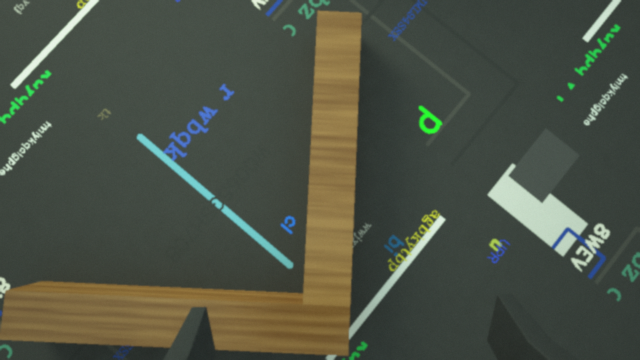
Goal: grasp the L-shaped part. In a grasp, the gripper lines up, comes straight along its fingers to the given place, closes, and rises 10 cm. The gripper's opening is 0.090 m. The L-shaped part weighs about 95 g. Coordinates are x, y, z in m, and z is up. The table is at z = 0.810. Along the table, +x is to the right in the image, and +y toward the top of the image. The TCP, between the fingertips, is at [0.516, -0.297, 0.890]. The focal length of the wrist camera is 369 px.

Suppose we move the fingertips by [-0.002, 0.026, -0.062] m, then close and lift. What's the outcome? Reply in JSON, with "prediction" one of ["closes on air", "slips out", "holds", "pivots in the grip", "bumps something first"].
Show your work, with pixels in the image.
Open fingertips: [245, 236] and [427, 229]
Their height above the table: 0.018 m
Way in: clear.
The fingers overlap it by 0.012 m from their tips.
Width at the pads: 0.024 m
Once gripped, the pads press on it head-on.
Weight: about 95 g
Center of mass: [256, 239]
The pads can hold that.
Answer: {"prediction": "holds"}

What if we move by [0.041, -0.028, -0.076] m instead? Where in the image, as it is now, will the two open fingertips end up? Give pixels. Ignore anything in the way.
[330, 338] and [502, 331]

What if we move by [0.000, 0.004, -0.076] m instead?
[252, 276] and [423, 269]

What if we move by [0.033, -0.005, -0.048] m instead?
[316, 307] and [515, 299]

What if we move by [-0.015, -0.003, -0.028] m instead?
[194, 315] and [421, 306]

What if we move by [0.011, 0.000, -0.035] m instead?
[262, 303] and [479, 294]

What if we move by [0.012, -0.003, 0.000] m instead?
[249, 341] and [530, 328]

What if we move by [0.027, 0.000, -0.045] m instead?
[302, 297] and [504, 289]
